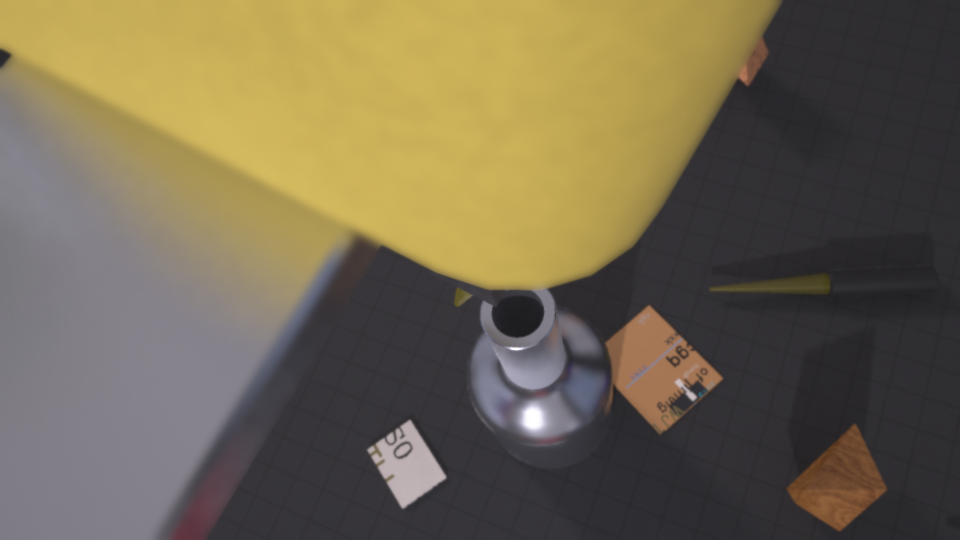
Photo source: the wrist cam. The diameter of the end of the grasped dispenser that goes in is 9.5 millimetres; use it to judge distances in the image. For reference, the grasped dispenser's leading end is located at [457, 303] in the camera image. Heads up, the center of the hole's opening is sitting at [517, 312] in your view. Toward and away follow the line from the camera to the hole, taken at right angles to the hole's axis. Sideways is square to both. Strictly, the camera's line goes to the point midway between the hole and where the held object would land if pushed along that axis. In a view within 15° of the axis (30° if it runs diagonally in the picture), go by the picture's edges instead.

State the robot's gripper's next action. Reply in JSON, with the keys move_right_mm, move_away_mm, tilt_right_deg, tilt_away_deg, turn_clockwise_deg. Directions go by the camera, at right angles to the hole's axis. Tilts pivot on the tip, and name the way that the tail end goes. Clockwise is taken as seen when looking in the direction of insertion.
{"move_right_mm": 15.0, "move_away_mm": -8.2, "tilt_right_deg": -12, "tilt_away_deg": 14, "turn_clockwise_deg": 0}

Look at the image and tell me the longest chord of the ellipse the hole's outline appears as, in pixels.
53 px

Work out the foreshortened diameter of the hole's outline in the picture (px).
50 px

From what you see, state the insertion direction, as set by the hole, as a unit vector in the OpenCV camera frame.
[0.14, 0.35, 0.92]

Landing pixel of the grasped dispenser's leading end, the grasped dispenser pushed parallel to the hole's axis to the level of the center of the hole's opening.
[460, 309]

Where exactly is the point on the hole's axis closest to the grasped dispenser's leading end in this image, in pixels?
[515, 306]

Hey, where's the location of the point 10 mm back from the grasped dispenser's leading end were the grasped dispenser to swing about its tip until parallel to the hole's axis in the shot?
[450, 291]
